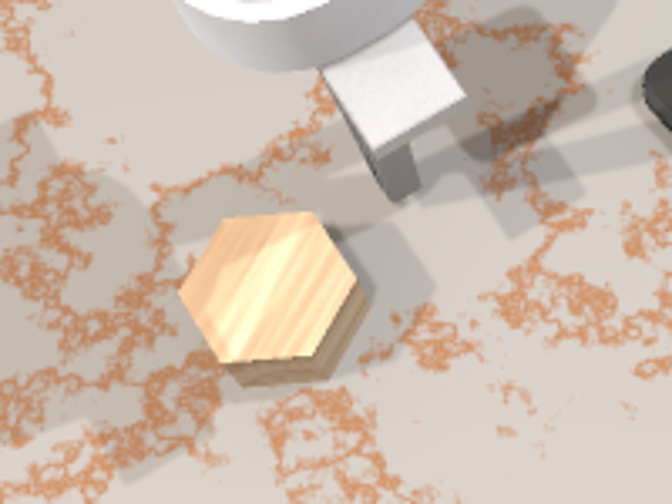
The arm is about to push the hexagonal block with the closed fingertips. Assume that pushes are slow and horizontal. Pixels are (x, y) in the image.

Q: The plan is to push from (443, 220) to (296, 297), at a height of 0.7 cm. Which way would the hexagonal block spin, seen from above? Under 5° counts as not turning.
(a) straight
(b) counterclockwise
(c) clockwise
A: a
